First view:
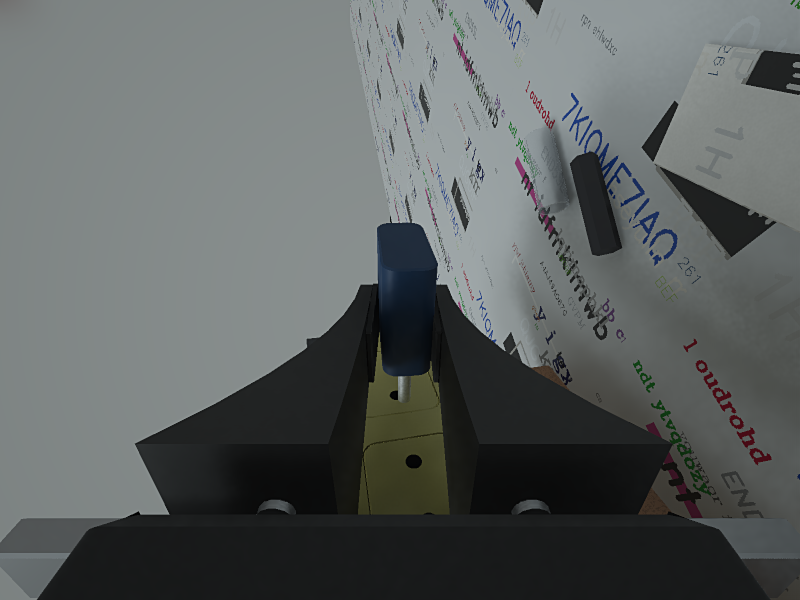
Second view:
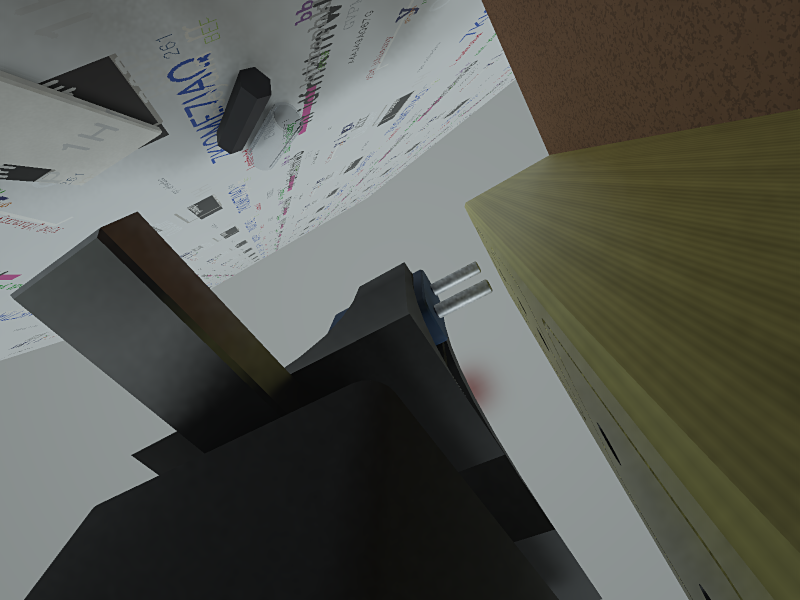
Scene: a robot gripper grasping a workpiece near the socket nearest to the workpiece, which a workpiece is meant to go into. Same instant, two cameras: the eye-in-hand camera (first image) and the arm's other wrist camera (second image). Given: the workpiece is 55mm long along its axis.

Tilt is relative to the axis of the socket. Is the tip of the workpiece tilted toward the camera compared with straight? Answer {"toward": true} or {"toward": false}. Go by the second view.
{"toward": false}
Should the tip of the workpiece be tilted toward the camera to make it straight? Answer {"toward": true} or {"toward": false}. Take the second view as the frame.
{"toward": true}
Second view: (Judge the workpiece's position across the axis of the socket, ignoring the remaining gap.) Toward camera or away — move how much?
7.8 mm away from the camera.
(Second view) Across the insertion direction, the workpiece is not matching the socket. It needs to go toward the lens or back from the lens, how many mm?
Back from the lens, 7.8 mm.
